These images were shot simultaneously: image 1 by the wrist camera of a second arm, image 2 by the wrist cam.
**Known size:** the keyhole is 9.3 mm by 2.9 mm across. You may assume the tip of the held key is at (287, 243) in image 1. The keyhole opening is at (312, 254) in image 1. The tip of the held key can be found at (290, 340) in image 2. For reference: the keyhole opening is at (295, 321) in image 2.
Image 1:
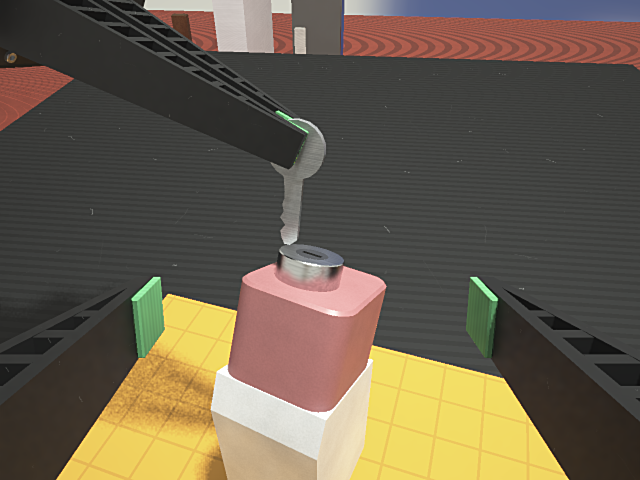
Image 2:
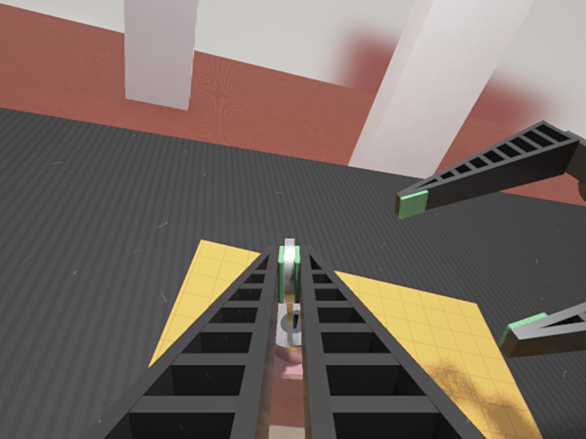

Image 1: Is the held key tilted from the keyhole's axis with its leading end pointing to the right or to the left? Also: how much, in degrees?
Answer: 5° right

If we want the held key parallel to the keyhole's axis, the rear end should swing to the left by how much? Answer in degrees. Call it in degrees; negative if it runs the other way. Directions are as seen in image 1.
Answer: -5

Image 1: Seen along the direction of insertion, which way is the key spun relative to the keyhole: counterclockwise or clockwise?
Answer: It's spun counterclockwise.

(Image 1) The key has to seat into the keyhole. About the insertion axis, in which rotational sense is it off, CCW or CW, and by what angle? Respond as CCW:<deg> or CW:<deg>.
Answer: CCW:10

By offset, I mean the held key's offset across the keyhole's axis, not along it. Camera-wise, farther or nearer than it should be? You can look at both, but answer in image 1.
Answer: Farther

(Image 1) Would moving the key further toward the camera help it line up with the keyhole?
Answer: Yes

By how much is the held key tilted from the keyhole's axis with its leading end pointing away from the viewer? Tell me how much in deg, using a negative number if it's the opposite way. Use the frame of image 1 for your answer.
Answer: 10

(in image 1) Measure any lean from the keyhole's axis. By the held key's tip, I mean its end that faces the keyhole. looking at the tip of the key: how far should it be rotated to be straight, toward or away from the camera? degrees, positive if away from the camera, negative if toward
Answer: -10°
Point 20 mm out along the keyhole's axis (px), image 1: (320, 211)
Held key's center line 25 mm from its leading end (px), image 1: (292, 191)
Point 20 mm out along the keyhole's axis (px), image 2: (287, 292)
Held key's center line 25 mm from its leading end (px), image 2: (289, 303)
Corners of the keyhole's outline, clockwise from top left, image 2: (293, 314), (299, 314), (296, 328), (290, 328)
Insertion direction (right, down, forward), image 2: [0.18, 0.84, 0.52]
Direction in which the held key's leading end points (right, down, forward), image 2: [0.00, 0.83, 0.56]
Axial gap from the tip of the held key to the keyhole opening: 1.7 mm
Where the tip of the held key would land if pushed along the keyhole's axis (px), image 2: (290, 342)
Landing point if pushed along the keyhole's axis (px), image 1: (287, 246)
